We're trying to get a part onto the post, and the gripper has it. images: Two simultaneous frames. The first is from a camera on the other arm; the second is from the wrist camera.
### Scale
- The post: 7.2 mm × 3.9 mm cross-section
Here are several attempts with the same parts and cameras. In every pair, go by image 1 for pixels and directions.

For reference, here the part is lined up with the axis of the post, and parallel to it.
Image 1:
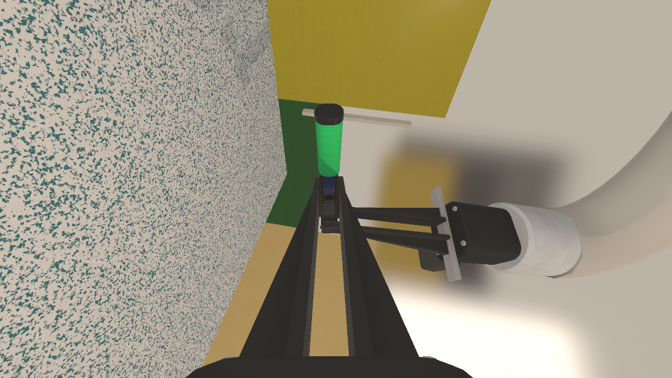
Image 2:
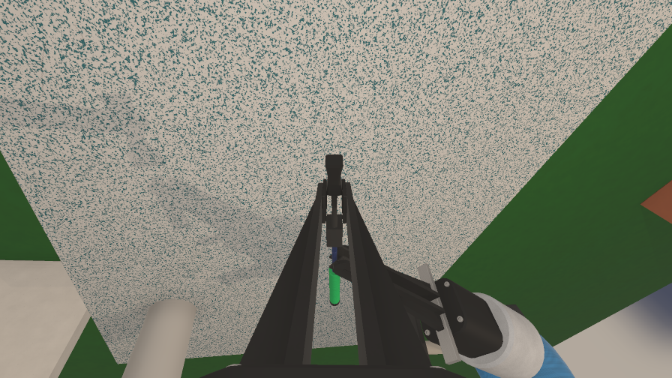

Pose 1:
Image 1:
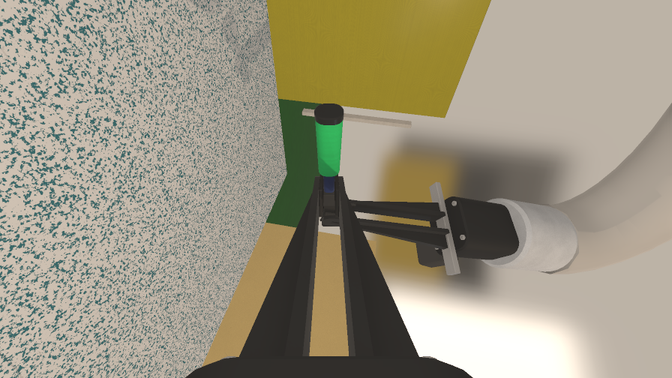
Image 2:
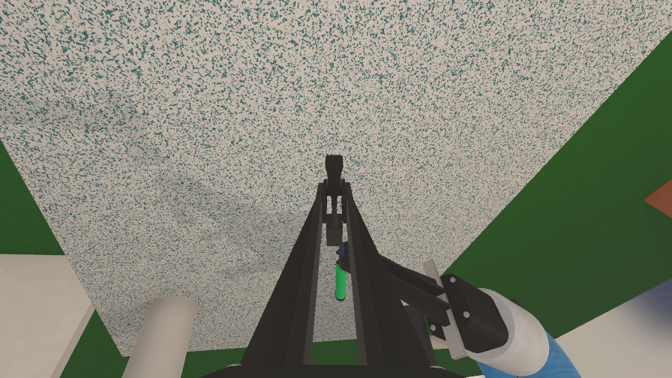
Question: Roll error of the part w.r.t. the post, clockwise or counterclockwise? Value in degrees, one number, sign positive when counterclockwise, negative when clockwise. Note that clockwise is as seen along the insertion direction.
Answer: 0

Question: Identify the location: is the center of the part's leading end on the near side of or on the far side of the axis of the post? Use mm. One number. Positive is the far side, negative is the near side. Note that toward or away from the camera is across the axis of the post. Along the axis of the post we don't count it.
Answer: 6

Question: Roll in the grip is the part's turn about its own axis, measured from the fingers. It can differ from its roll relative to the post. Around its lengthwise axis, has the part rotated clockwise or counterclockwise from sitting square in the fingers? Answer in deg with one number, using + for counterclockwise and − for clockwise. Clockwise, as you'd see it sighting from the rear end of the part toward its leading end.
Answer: 0
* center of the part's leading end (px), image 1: (329, 188)

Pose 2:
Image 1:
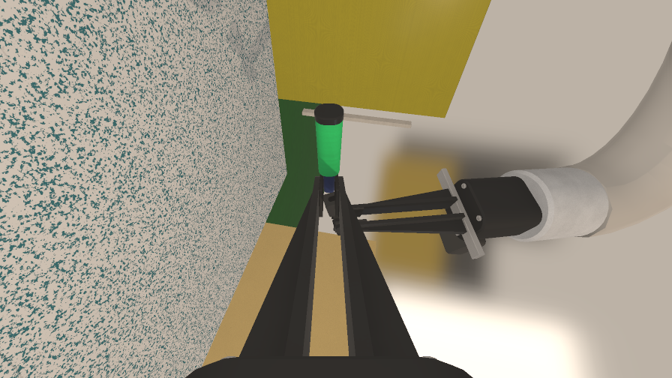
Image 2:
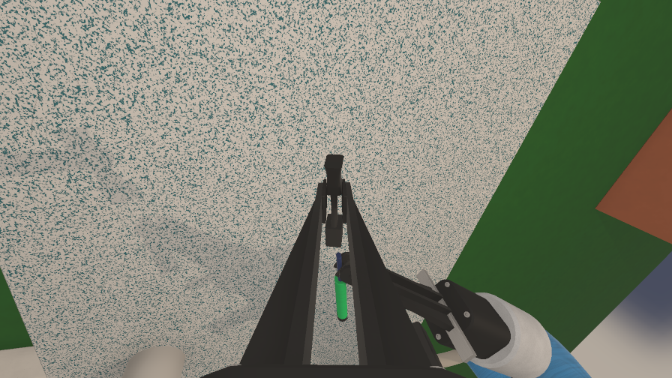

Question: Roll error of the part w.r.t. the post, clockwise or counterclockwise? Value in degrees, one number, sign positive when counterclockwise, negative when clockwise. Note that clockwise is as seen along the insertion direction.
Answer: -15

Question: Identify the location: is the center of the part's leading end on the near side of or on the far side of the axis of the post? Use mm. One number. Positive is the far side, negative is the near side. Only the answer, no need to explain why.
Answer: 3

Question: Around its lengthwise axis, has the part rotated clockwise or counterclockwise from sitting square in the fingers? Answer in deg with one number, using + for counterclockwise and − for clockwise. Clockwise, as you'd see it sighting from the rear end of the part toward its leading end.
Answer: -6
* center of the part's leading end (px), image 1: (332, 198)

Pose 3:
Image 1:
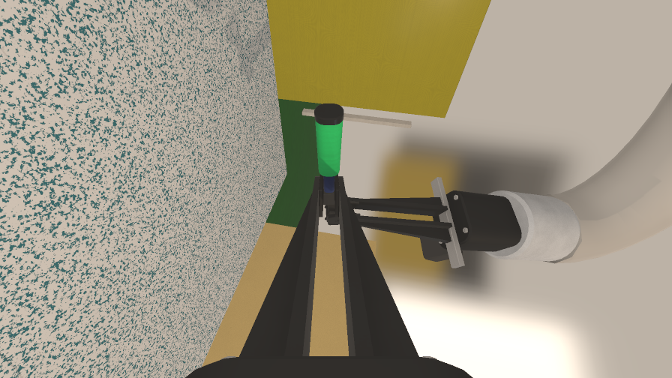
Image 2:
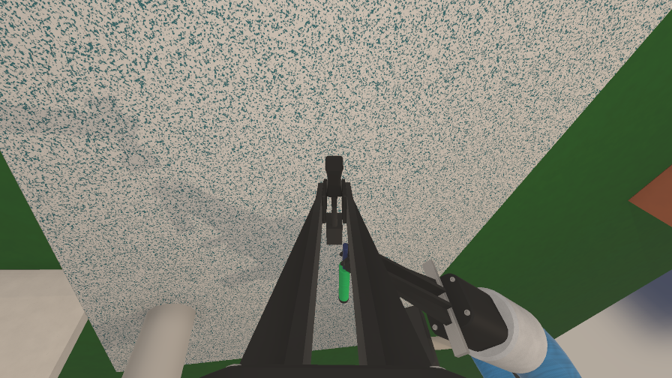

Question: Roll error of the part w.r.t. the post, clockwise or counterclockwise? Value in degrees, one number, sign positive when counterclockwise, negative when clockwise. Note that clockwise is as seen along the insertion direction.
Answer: -2

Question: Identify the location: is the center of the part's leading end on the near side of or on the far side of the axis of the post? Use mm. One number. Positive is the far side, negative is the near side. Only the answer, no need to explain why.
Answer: 9

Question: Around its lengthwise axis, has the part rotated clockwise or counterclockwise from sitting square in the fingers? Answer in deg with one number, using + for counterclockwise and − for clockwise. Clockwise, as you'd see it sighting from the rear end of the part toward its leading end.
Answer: 0
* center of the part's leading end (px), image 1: (330, 187)
